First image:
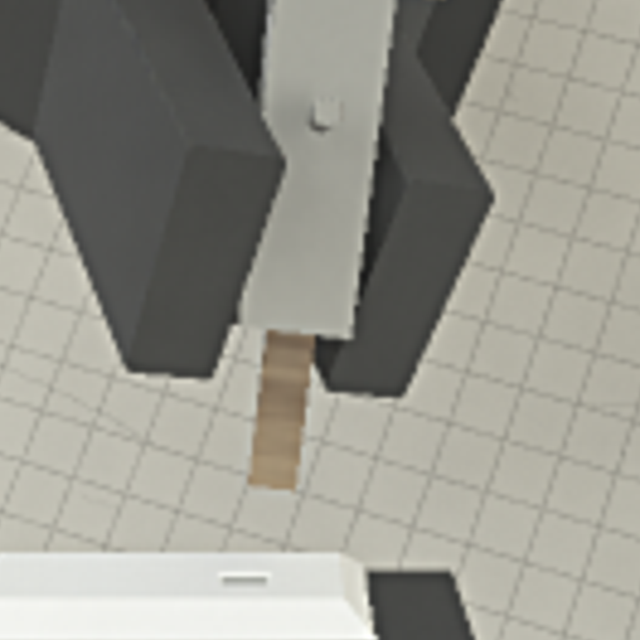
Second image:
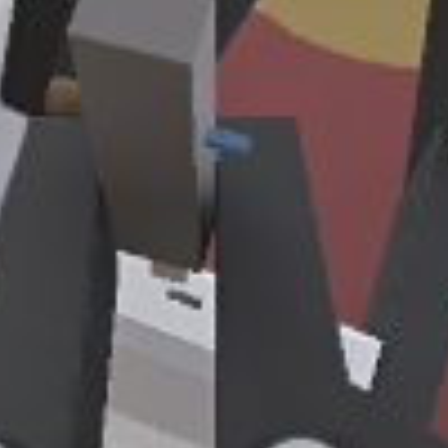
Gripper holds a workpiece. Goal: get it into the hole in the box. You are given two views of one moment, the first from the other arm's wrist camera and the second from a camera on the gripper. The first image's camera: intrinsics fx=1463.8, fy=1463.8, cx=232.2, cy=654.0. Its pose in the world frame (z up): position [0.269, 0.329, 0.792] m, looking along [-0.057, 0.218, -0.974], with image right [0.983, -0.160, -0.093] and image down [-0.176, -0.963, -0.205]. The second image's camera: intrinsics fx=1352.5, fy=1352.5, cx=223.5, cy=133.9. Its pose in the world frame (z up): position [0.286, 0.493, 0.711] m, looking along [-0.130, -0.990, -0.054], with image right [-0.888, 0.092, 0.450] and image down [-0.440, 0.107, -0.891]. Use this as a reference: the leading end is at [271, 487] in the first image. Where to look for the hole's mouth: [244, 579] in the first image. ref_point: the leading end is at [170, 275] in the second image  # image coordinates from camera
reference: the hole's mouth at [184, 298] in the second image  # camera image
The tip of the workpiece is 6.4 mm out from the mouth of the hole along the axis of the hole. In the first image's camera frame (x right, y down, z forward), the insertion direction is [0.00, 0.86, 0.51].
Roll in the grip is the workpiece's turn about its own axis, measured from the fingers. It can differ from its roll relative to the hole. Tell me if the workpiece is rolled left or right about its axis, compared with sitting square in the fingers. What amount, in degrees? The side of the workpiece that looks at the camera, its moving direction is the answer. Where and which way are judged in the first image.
Unclear from this view: somewhere between 42° left and 6° left. A closer look or another angle would help.
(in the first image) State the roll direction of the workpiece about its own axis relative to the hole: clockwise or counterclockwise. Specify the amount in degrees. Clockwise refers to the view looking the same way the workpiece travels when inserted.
Hard to tell from this view: somewhere between 13° clockwise and 22° counterclockwise. A closer look or another angle would help.
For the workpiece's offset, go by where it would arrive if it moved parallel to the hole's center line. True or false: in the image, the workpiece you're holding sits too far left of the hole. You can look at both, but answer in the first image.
False
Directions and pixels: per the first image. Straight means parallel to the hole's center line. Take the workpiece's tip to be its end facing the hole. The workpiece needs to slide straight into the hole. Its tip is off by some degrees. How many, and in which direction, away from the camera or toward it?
17 degrees, toward the camera.
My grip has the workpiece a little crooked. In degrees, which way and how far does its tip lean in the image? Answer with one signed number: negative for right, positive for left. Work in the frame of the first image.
6°
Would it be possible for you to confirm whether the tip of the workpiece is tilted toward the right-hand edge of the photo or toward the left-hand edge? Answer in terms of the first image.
It is tilted toward the left-hand edge.
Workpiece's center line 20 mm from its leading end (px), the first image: [305, 207]
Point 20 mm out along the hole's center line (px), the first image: [246, 317]
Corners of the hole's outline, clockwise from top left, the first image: [219, 575], [269, 575], [270, 583], [219, 583]
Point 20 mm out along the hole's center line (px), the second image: [225, 186]
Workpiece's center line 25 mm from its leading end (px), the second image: [159, 178]
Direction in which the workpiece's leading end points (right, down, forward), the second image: [0.00, 0.41, 0.91]
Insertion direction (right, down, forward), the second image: [-0.21, 0.60, 0.77]
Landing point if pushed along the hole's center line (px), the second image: [159, 308]
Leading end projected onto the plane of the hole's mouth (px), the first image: [270, 565]
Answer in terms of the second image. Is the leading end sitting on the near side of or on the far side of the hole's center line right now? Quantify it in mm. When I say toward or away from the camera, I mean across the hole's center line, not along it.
2 mm to the near side
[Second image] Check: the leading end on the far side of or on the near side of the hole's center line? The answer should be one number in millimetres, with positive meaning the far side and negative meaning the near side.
-2
